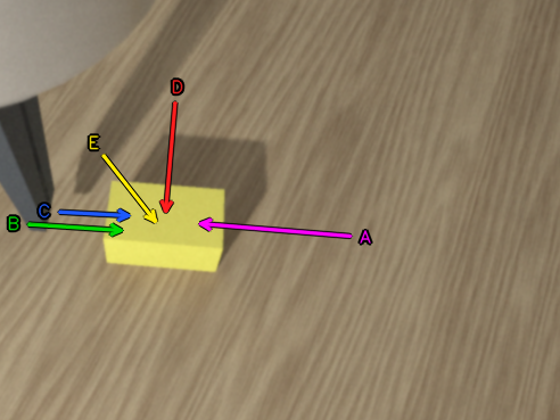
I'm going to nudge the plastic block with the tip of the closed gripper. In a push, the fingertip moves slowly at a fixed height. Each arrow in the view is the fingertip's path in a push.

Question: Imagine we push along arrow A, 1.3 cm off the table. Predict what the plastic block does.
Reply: It slides along with almost no turn.
